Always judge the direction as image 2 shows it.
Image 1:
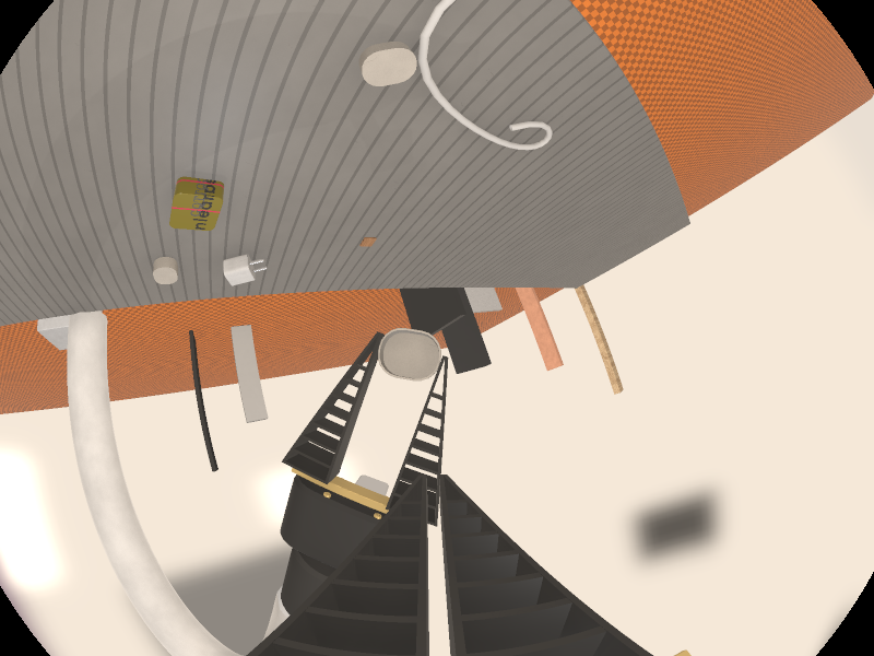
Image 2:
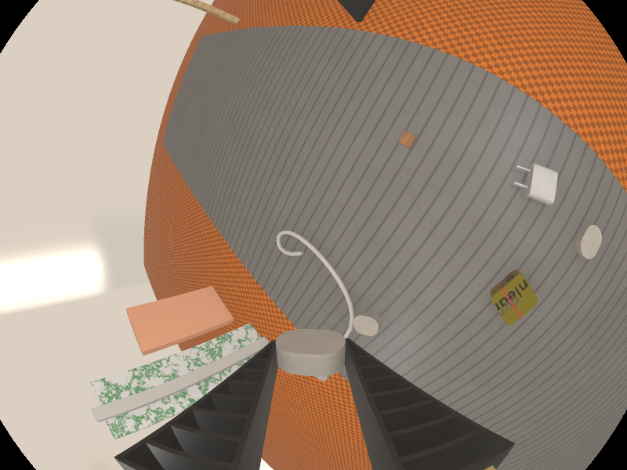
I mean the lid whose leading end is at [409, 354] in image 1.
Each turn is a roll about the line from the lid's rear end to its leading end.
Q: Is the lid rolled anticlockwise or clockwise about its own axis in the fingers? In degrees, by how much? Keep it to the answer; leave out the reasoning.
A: Clockwise, 11°
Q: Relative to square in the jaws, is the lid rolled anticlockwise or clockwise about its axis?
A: Clockwise
